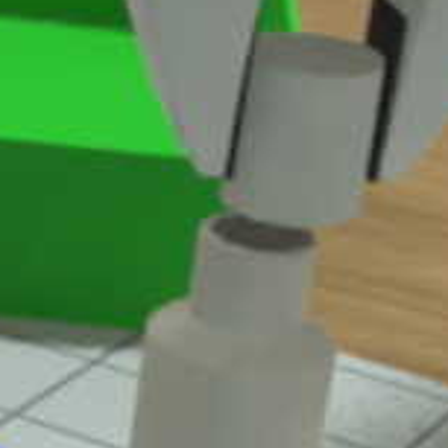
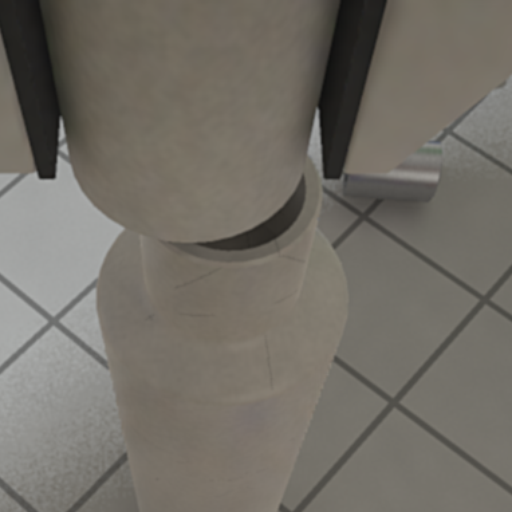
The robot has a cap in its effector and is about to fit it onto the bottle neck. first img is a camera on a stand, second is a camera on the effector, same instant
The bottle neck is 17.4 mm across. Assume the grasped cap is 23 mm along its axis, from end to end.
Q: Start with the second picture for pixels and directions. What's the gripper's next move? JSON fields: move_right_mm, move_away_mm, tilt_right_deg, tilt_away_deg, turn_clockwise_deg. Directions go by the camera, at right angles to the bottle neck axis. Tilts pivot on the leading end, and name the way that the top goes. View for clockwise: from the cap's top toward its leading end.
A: {"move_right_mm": 3.9, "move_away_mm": 0.0, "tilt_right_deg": -1, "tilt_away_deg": 0, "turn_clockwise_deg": 0}

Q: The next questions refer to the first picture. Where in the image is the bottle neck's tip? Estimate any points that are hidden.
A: (258, 232)

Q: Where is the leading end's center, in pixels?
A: (289, 202)

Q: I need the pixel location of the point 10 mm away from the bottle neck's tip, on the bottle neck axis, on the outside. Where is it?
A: (269, 168)

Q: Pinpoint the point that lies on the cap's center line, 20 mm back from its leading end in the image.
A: (309, 71)

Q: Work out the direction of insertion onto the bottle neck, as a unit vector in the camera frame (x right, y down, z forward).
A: [-0.08, 0.85, 0.51]

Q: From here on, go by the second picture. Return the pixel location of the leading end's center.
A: (187, 146)

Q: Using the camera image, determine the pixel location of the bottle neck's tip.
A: (229, 186)

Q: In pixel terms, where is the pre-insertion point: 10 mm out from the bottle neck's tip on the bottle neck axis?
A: (235, 97)

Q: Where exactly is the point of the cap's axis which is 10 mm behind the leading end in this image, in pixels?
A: (189, 42)

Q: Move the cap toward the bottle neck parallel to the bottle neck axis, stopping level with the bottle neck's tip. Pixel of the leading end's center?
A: (187, 185)

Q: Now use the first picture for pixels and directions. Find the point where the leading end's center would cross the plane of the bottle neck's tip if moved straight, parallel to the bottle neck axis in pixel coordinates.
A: (284, 233)

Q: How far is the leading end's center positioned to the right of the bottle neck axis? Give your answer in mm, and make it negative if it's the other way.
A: +4

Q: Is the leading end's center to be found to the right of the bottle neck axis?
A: yes
